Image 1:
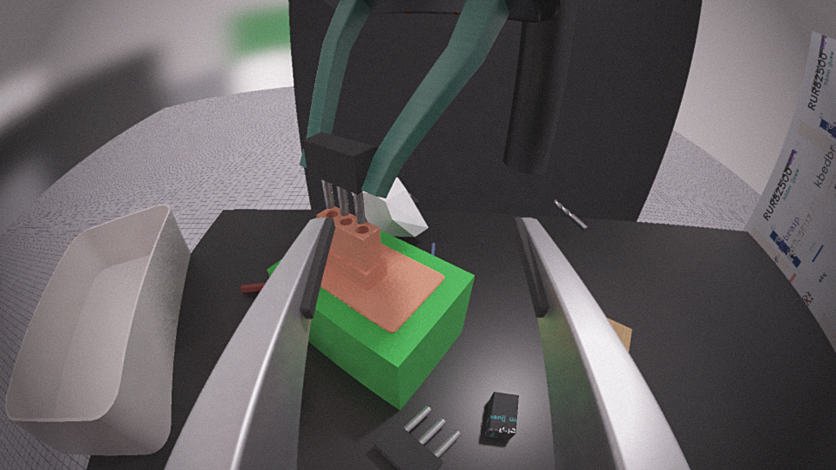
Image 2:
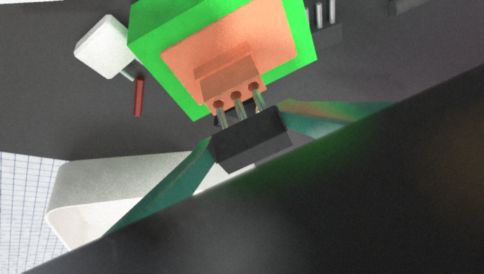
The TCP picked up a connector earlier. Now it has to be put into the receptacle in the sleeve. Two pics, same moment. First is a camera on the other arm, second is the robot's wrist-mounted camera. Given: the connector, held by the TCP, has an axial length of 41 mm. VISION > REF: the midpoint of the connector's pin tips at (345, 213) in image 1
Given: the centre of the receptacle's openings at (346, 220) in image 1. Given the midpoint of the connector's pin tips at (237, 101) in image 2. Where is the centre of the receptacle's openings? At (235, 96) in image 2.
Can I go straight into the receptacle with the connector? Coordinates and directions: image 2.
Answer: Yes. It's lined up and straight, so slide it straight in.
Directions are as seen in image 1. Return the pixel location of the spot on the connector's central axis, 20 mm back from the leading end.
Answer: (340, 181)
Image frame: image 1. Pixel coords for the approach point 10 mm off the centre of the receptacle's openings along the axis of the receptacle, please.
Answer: (344, 205)
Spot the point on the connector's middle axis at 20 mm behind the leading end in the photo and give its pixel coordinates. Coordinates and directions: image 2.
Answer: (245, 125)
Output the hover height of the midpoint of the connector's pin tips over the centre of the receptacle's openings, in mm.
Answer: 4.6
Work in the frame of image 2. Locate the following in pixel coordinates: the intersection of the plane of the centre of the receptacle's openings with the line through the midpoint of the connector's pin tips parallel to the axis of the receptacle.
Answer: (235, 96)
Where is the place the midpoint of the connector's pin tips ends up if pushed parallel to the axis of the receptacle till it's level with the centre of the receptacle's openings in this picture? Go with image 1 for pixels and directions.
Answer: (345, 220)
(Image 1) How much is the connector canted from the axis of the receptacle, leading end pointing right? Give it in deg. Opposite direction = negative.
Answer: 1
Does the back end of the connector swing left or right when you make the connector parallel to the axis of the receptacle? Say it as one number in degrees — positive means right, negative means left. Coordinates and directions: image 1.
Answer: 1
